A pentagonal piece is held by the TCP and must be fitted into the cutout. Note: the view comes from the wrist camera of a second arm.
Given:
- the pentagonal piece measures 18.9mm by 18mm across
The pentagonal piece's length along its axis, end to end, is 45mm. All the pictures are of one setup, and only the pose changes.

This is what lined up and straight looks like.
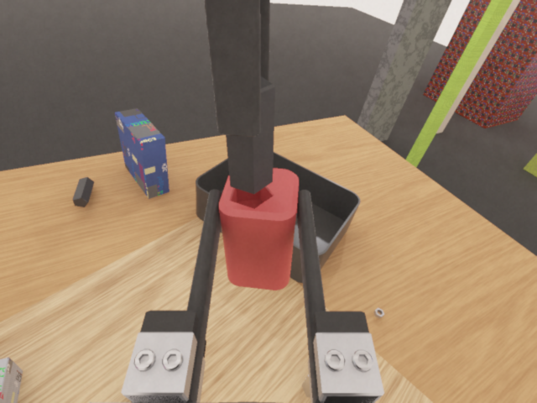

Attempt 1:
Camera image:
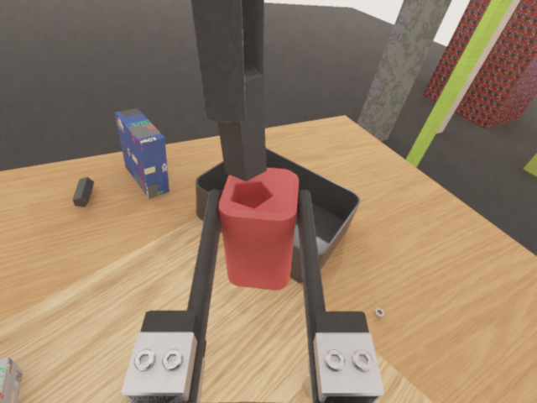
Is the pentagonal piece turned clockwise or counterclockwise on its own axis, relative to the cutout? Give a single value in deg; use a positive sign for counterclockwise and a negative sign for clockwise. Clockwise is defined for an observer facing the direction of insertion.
-8
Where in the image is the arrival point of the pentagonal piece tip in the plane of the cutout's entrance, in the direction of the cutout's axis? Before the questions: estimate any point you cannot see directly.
(246, 183)

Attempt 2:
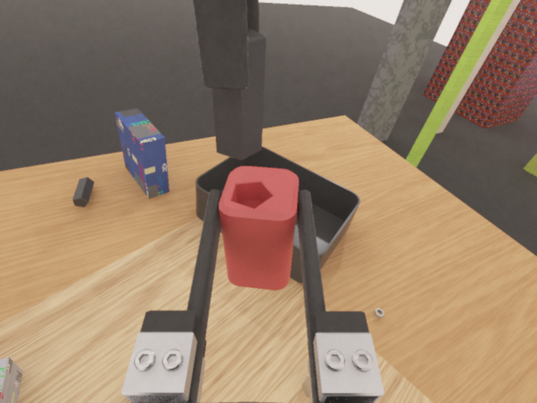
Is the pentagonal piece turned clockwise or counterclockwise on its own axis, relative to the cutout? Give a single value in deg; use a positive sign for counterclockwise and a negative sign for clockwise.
0
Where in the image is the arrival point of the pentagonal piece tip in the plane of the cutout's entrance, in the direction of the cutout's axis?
(240, 188)

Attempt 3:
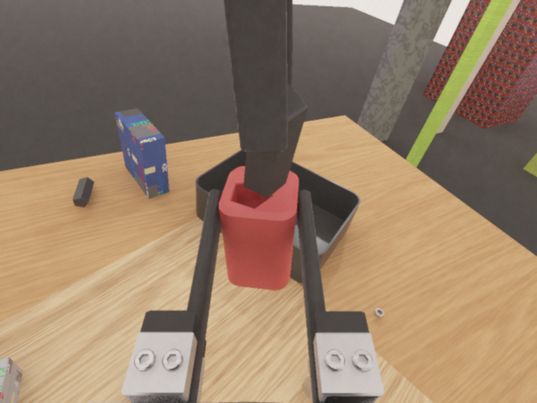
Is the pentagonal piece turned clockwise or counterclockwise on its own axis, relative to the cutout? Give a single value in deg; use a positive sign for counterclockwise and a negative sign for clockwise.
0
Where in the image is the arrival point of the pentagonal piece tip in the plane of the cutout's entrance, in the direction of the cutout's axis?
(263, 196)

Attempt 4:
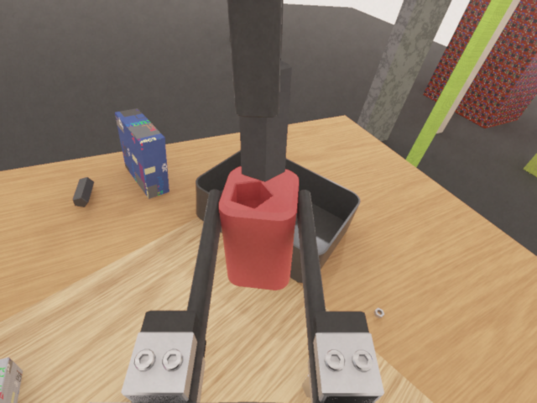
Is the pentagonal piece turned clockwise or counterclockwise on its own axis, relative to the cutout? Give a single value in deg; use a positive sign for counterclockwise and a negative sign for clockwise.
-4
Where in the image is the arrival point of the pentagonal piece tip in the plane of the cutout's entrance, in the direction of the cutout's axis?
(262, 192)

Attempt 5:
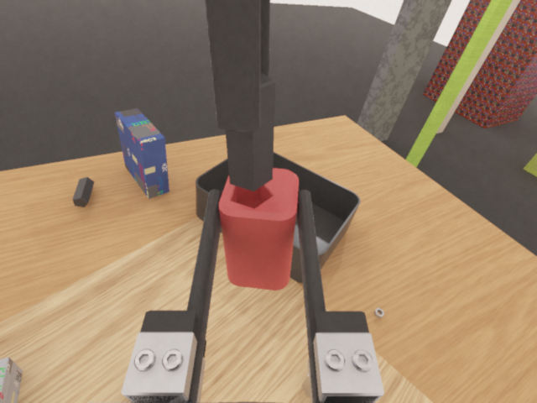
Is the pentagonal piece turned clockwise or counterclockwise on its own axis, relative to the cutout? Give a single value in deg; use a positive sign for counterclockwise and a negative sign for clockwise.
0
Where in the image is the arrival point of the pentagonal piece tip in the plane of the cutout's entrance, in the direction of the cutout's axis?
(250, 193)
